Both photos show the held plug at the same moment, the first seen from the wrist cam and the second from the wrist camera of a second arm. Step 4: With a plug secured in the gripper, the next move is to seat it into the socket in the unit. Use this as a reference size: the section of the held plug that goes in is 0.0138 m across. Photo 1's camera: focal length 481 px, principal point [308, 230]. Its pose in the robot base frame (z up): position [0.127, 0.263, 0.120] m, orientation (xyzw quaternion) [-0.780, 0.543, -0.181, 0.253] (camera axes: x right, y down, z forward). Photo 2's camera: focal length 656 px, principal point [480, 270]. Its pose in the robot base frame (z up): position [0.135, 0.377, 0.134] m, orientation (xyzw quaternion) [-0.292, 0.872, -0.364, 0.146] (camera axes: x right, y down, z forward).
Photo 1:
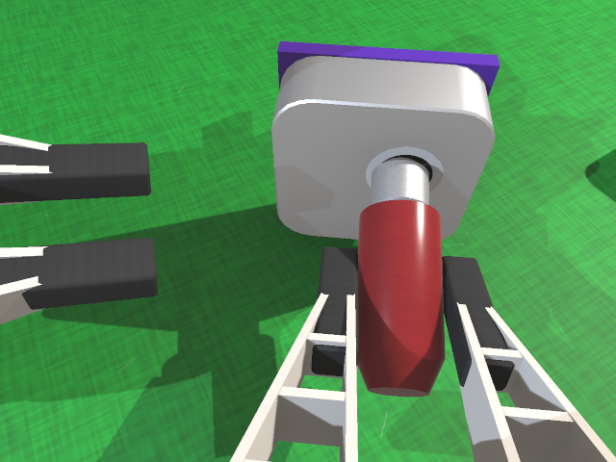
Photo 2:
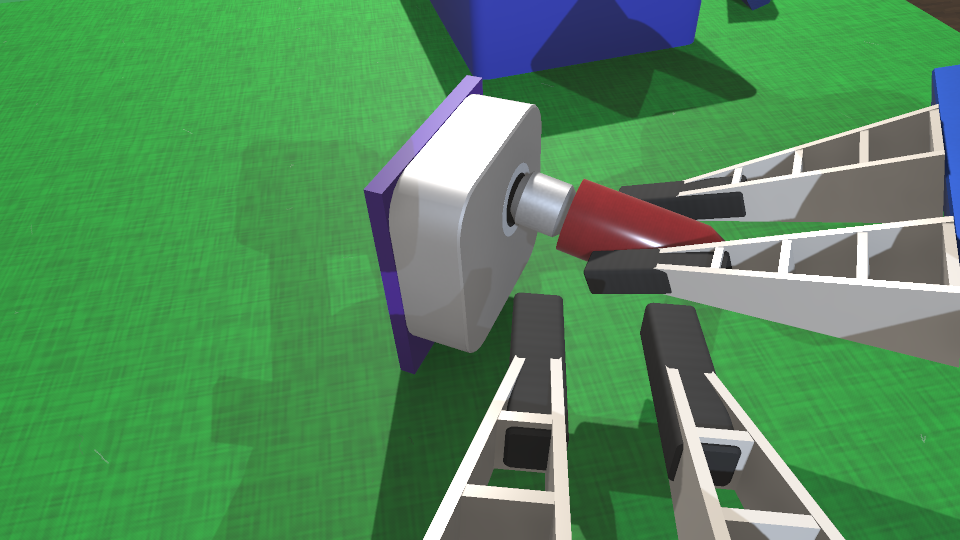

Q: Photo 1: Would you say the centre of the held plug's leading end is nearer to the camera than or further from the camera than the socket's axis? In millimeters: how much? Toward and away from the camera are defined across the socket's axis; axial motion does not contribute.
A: nearer, 3 mm

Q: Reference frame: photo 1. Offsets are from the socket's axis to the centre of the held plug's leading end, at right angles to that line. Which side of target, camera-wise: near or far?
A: Near.

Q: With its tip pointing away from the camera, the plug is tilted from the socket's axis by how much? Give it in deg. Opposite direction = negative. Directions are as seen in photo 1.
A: -11

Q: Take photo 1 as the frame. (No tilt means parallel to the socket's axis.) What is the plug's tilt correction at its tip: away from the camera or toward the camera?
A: The tip needs 11° away from the camera.

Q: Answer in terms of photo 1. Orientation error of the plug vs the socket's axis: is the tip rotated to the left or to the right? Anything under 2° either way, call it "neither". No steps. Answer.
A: neither

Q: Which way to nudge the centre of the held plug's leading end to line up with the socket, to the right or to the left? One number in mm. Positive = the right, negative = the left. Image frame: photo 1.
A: +1

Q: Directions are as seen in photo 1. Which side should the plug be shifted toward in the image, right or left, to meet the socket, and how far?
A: Right, 1 mm
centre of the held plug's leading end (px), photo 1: [399, 168]
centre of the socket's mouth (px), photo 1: [403, 174]
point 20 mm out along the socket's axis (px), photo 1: [405, 239]
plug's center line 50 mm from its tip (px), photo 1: [398, 377]
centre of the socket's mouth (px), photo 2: [516, 199]
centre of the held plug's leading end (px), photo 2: [518, 194]
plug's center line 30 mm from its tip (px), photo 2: [631, 238]
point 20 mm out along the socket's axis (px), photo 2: [592, 217]
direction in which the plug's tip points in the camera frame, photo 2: [-0.91, -0.37, 0.17]
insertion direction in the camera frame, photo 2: [-0.92, -0.25, 0.31]
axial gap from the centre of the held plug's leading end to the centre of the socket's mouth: 1 mm
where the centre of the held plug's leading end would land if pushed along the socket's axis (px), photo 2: [514, 193]
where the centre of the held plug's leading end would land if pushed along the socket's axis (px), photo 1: [399, 165]
